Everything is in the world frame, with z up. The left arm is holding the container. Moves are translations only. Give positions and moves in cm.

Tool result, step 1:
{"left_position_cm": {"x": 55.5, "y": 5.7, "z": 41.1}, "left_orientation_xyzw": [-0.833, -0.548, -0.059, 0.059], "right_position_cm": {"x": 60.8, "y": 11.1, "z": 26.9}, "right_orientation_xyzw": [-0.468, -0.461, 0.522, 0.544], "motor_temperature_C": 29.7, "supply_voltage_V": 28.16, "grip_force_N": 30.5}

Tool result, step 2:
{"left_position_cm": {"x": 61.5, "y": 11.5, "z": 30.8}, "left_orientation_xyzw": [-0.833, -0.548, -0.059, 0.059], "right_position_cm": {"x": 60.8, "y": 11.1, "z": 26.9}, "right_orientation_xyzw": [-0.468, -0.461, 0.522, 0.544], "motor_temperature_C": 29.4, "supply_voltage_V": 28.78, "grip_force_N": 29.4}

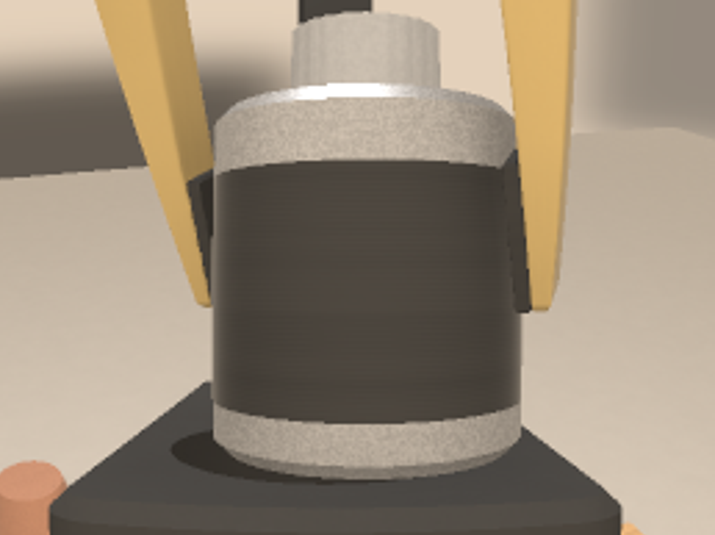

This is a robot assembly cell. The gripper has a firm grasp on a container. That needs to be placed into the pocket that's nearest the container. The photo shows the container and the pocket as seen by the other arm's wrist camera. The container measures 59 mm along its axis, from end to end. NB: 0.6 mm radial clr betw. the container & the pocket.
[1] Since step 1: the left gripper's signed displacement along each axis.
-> {"x": 6.0, "y": 5.8, "z": -10.3}

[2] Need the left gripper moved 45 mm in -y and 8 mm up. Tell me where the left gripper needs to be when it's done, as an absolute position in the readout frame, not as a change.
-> {"x": 61.5, "y": 7.0, "z": 31.6}
